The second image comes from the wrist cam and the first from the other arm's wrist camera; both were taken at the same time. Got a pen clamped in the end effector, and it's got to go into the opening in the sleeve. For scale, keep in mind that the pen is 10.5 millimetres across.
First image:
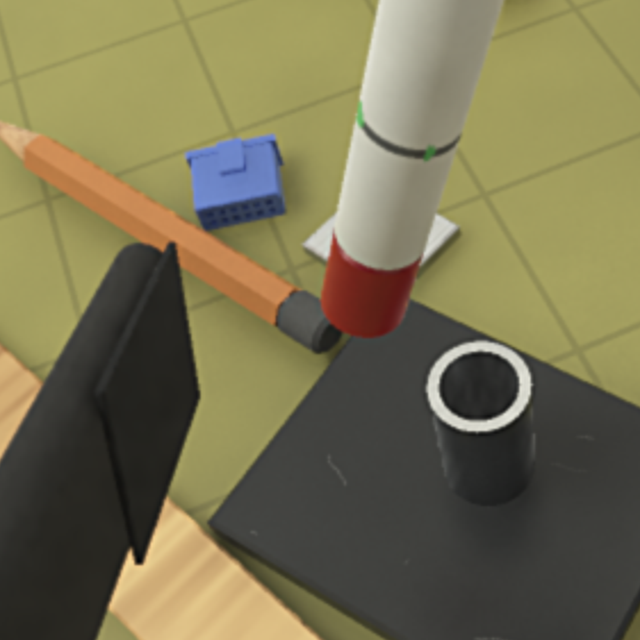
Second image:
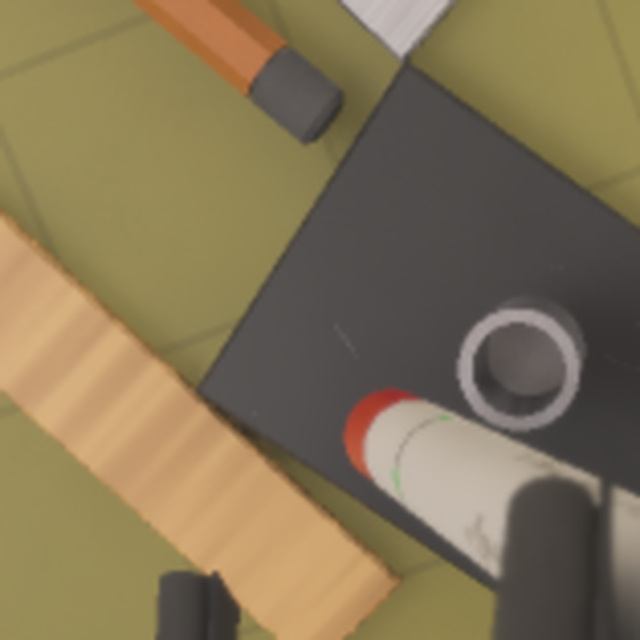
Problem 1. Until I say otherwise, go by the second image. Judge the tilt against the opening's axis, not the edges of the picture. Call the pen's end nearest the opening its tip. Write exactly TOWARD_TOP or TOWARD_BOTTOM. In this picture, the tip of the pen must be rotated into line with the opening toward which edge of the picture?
TOWARD_TOP

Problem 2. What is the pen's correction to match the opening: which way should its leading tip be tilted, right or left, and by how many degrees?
Right, 18 degrees

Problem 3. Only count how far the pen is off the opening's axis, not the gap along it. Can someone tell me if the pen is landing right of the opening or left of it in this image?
It's landing left of it.

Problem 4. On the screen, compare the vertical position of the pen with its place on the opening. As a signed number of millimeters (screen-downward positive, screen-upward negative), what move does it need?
-4 mm

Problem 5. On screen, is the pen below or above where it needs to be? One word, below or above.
below

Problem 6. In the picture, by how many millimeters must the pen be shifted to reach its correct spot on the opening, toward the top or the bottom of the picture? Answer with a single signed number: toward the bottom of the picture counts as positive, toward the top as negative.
-4 mm
